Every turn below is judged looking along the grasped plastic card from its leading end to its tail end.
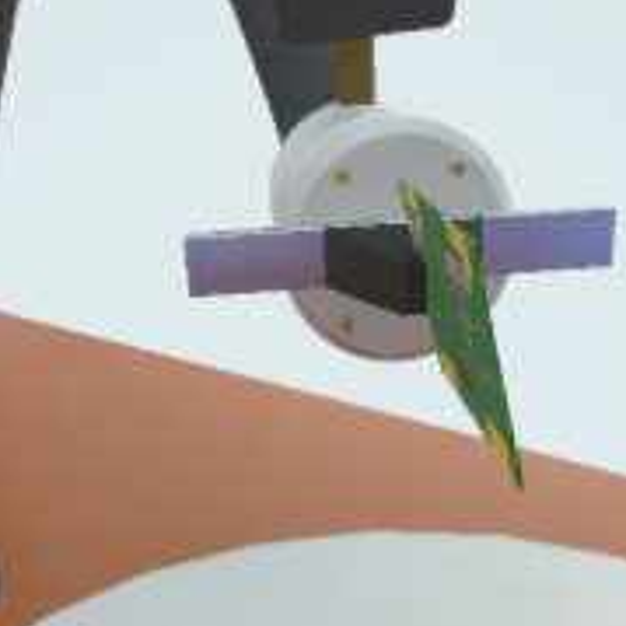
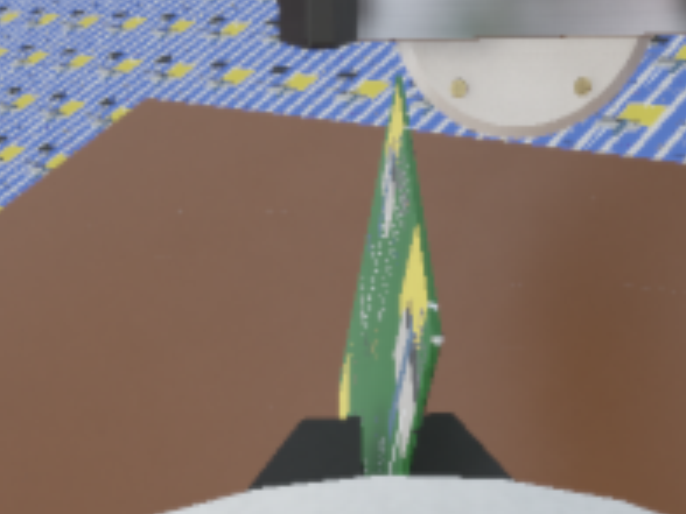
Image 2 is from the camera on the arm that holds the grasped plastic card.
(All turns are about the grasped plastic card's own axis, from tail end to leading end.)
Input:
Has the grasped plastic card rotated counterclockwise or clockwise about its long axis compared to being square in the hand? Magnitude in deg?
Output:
counterclockwise, 12°
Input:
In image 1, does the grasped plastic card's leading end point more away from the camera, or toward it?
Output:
toward
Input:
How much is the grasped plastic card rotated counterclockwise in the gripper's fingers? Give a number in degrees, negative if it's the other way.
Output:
12
